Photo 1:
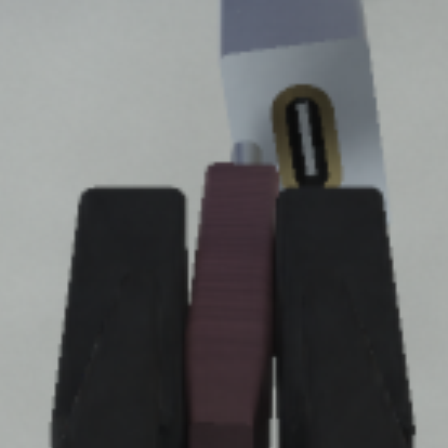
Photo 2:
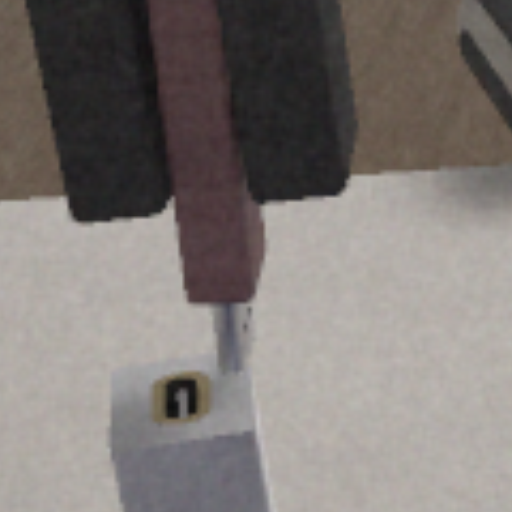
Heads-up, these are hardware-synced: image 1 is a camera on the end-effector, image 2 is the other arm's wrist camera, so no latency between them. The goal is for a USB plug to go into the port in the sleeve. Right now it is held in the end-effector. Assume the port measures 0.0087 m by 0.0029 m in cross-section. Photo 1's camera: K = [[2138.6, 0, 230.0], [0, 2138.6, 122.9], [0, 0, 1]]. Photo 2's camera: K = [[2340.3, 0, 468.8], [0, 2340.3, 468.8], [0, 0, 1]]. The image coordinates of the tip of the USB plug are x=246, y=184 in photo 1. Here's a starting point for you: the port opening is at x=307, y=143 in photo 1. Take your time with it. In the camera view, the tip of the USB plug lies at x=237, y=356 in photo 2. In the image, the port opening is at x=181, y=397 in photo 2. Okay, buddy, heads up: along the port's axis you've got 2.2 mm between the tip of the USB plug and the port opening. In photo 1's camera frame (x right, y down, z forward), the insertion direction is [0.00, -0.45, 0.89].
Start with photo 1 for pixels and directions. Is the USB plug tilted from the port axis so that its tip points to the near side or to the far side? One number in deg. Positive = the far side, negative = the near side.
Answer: 0
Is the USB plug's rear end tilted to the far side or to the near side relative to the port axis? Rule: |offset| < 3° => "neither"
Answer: neither
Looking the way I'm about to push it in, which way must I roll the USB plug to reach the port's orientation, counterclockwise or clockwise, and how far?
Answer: Counterclockwise, 8°.
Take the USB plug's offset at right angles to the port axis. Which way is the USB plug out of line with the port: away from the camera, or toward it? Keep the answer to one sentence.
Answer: It is out of line away from the camera.
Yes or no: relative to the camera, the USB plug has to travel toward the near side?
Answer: Yes
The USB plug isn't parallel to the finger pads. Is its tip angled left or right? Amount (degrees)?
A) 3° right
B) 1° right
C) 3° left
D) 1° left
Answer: A
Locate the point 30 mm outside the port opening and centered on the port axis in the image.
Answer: x=321, y=344
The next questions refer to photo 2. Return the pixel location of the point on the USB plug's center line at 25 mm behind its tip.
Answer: x=202, y=70
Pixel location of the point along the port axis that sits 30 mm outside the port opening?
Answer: x=114, y=54
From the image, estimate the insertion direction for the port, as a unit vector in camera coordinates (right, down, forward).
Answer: [0.12, 0.89, 0.44]
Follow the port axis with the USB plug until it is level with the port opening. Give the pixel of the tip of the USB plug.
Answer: x=241, y=379
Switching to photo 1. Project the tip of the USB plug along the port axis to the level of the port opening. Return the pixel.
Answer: x=246, y=171
